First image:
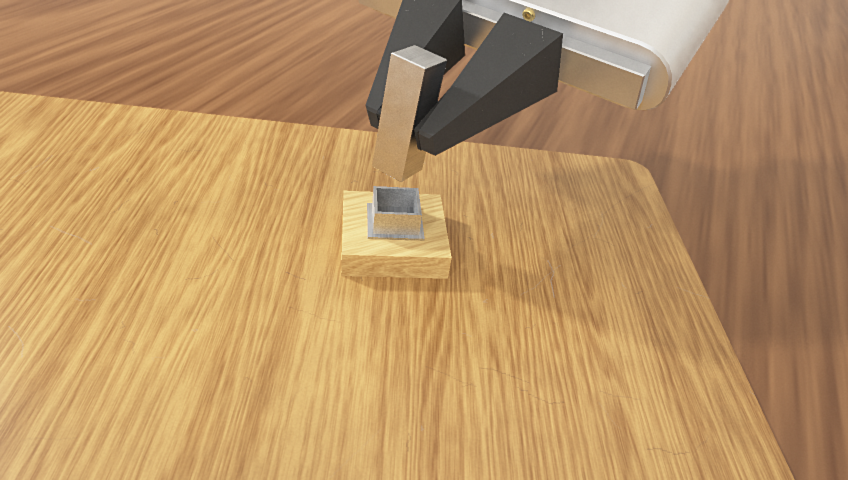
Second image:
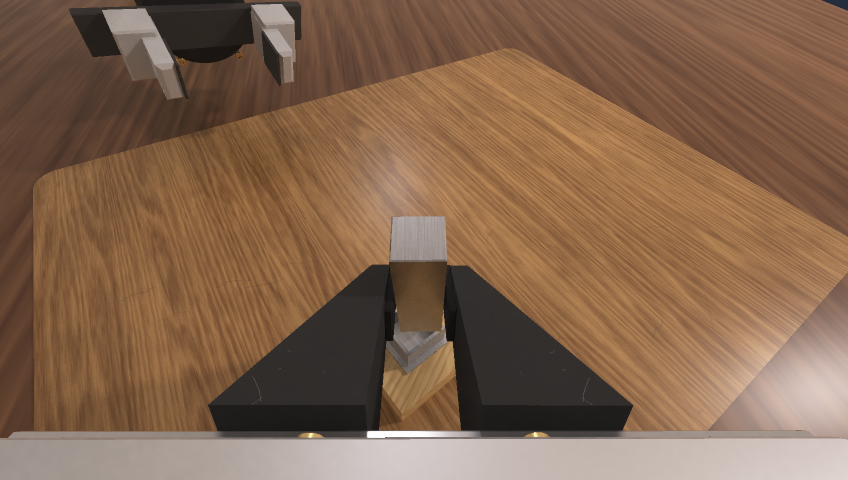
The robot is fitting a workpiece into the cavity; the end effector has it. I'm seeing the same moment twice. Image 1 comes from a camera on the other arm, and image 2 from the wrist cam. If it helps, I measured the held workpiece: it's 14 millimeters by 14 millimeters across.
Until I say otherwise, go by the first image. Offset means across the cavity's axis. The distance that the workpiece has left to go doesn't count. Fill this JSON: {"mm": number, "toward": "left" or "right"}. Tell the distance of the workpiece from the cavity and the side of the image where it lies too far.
{"mm": 1, "toward": "left"}

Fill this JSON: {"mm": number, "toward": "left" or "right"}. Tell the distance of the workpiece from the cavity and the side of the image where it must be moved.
{"mm": 1, "toward": "right"}

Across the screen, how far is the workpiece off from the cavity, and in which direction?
1 mm to the left

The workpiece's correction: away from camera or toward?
Toward the camera.

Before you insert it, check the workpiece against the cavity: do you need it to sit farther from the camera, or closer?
Closer

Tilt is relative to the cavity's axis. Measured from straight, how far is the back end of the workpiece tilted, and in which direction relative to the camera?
2°, away from the camera

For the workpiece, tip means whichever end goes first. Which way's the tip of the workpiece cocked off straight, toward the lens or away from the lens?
Toward

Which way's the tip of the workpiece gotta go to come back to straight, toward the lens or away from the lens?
Away

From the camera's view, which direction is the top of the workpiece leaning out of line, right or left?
Right

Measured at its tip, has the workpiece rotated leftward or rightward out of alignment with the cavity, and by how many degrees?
Leftward, 5°

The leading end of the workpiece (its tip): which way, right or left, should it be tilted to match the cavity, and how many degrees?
Right, 5°
